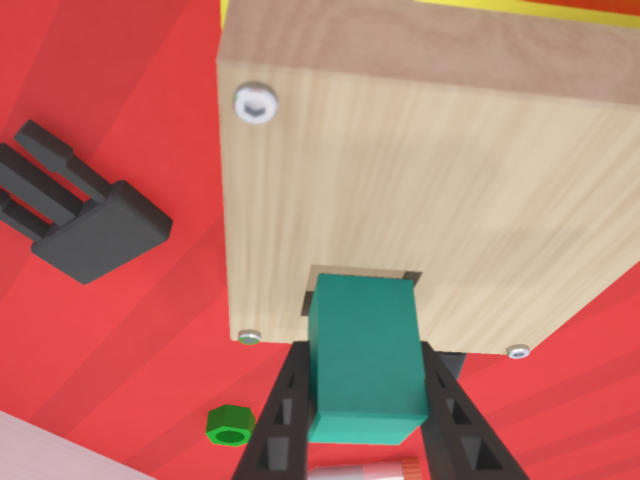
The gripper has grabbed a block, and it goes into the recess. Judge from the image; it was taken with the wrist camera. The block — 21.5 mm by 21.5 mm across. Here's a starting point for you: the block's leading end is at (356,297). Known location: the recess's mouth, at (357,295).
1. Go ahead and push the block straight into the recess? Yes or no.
Yes. It's lined up and straight, so push it straight in.
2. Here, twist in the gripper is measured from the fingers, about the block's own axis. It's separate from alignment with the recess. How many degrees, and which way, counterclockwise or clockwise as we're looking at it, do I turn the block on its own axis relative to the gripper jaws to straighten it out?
7 degrees counterclockwise
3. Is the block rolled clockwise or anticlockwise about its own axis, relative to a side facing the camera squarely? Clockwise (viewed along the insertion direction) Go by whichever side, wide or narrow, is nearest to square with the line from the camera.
Clockwise
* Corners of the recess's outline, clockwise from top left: (311,264), (423,271), (395,321), (300,316)
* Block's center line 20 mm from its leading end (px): (360,377)
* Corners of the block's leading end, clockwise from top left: (321,273), (408,278), (387,318), (311,313)
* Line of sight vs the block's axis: 61°
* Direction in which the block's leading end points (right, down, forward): [0.00, -0.81, 0.58]
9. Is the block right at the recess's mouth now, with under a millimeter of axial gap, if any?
Yes
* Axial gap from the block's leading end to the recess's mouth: 0.000 m
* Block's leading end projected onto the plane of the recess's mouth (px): (356,296)
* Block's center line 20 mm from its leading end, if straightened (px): (360,377)
